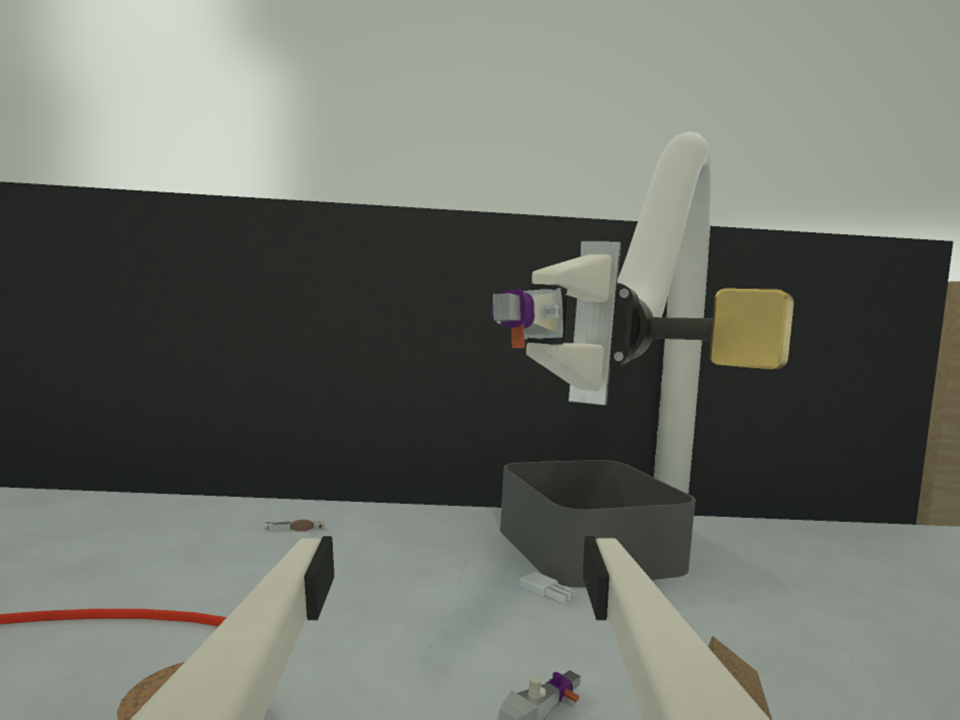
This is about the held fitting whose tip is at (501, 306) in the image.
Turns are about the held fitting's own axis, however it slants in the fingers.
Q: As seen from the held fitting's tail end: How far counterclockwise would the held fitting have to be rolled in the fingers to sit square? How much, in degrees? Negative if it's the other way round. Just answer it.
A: 7
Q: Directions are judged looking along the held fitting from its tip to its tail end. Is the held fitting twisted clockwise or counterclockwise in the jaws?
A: Counterclockwise
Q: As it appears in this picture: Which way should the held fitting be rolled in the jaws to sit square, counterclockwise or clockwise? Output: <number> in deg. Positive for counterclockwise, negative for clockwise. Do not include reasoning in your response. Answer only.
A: -7
